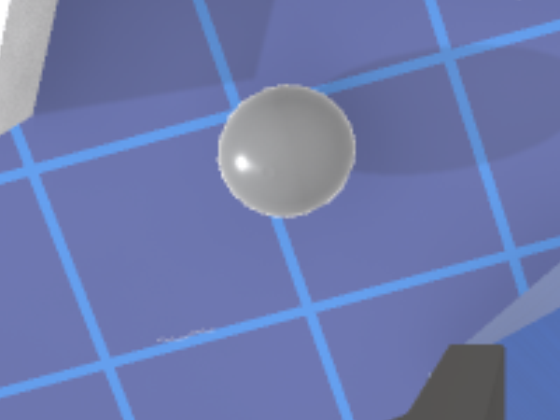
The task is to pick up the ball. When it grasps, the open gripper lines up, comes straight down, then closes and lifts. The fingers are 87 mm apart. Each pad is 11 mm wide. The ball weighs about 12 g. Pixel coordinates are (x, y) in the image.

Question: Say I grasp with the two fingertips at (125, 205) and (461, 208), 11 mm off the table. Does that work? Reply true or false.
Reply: false
